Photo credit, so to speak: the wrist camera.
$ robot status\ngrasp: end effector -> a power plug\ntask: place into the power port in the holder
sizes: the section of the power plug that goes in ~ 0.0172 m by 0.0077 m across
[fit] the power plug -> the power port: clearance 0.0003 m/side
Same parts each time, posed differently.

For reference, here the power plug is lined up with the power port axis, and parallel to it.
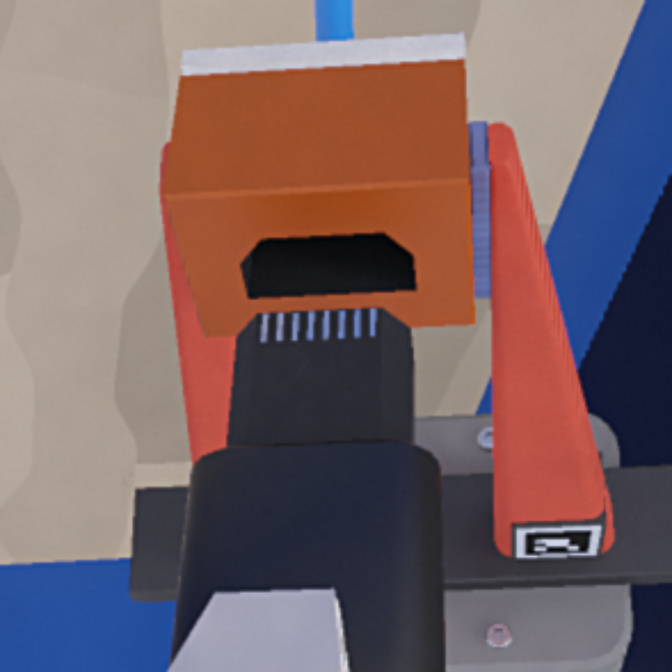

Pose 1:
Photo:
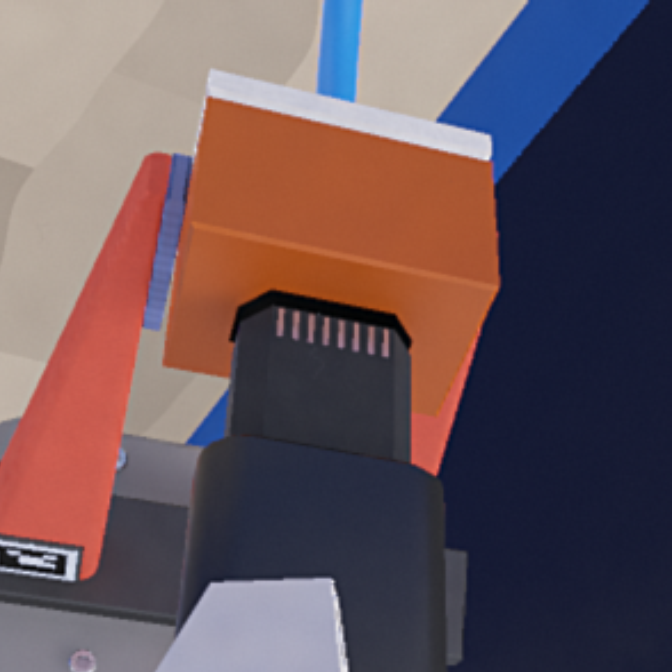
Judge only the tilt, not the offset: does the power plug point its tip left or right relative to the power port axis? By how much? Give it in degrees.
0 degrees
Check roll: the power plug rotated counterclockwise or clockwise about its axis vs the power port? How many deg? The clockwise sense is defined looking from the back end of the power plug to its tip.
0 degrees
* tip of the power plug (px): (325, 342)
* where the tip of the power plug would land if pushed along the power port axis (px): (325, 330)

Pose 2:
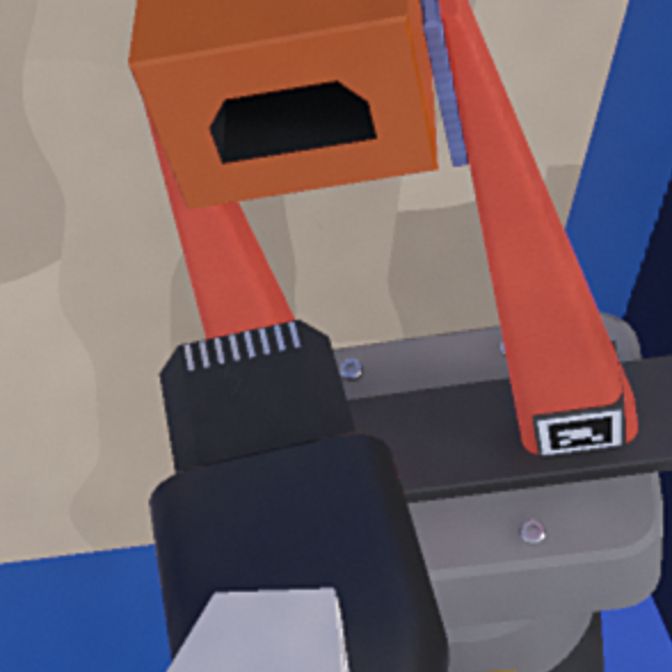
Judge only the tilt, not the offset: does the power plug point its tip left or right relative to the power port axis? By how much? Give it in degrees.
11 degrees left
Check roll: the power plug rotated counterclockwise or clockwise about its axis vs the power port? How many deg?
6 degrees clockwise
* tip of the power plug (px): (245, 358)
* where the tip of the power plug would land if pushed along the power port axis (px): (255, 158)

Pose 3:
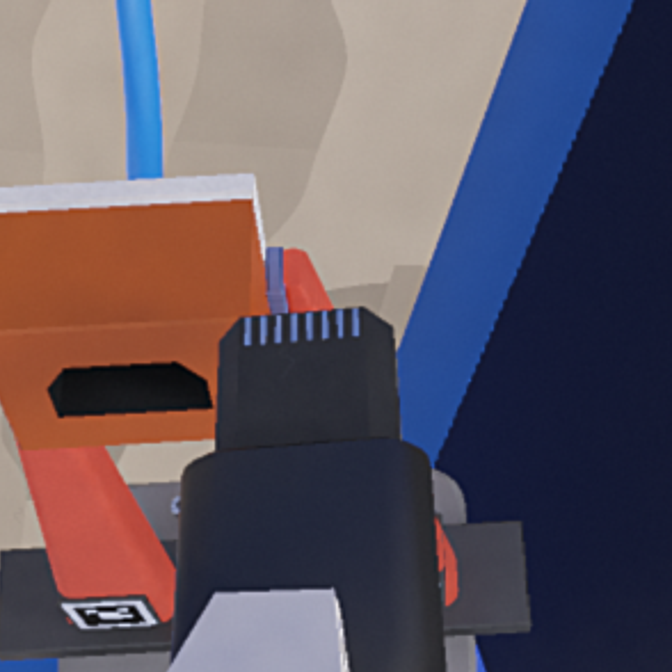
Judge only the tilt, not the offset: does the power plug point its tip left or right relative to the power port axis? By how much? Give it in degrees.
0 degrees
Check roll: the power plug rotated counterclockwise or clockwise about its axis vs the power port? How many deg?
2 degrees counterclockwise
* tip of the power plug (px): (307, 337)
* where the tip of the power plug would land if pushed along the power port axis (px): (306, 279)

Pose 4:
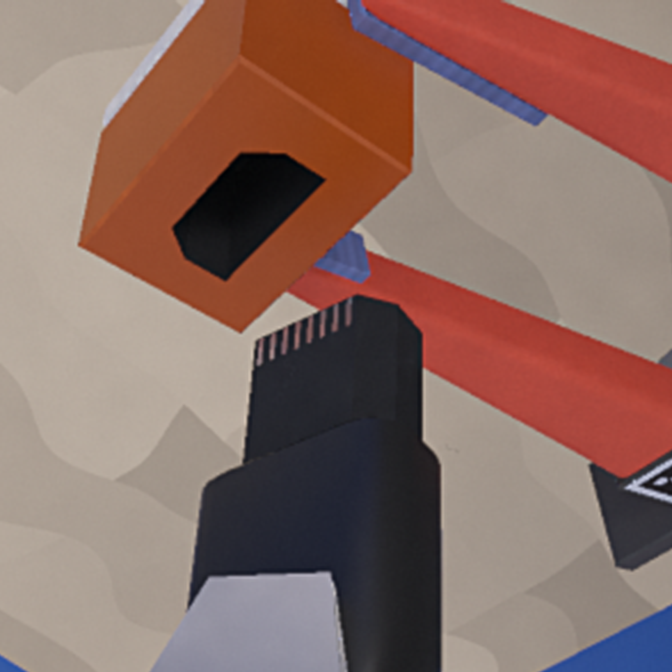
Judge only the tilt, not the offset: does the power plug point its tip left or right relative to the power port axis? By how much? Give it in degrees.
0 degrees
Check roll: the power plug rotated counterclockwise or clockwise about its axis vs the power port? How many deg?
18 degrees clockwise
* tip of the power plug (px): (328, 339)
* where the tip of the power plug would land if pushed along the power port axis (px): (332, 254)

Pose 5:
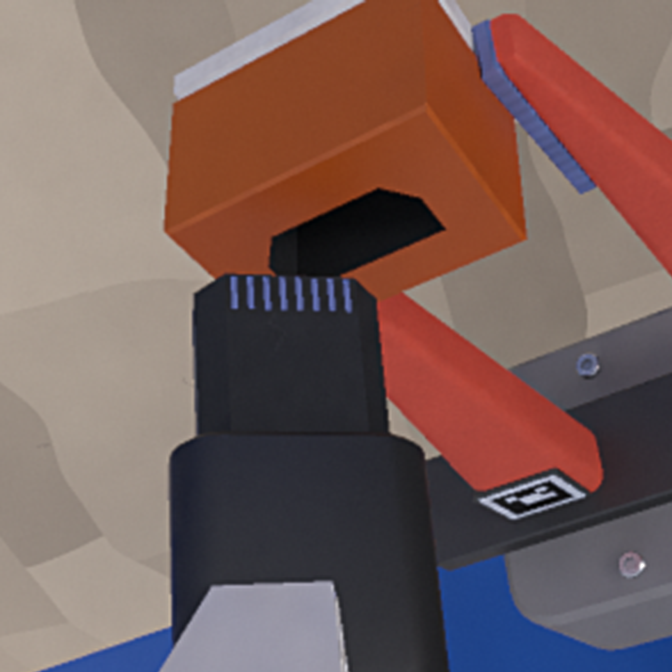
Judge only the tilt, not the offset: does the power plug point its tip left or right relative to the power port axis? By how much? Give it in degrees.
4 degrees left
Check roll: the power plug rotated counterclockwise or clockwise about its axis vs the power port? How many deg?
41 degrees clockwise
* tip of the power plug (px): (285, 298)
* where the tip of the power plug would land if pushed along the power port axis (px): (286, 230)

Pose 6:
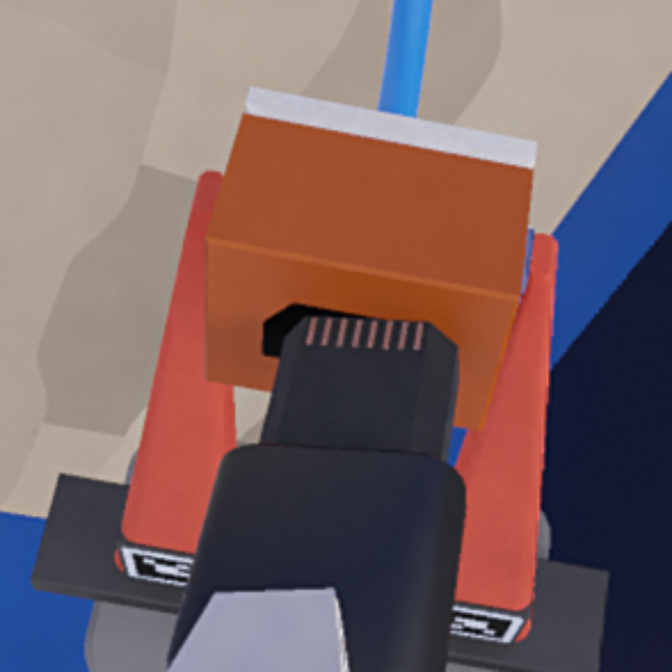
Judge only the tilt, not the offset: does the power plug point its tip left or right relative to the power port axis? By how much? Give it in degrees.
1 degree right
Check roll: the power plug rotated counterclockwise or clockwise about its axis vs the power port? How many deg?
12 degrees counterclockwise
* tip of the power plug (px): (371, 345)
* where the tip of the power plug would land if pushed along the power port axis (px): (372, 343)

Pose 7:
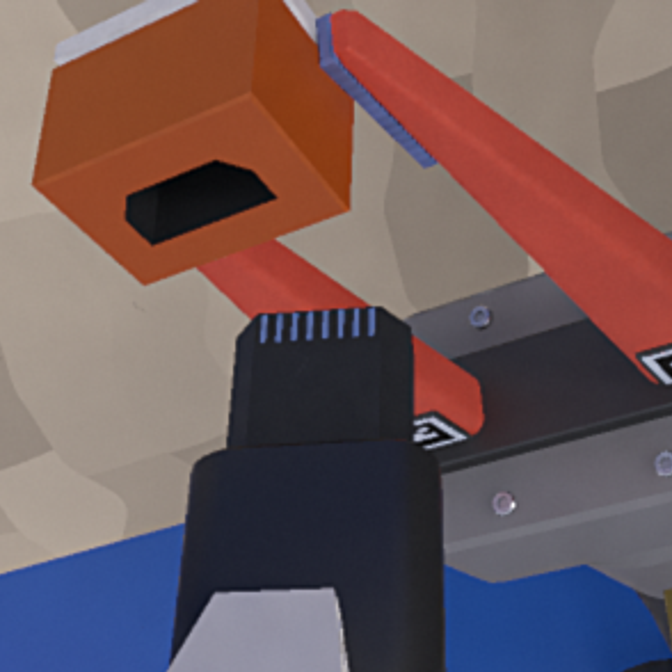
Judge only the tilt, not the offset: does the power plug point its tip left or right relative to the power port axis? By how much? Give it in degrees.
0 degrees
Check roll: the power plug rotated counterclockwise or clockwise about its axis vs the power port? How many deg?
23 degrees clockwise
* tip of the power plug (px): (324, 335)
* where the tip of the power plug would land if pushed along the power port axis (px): (333, 140)
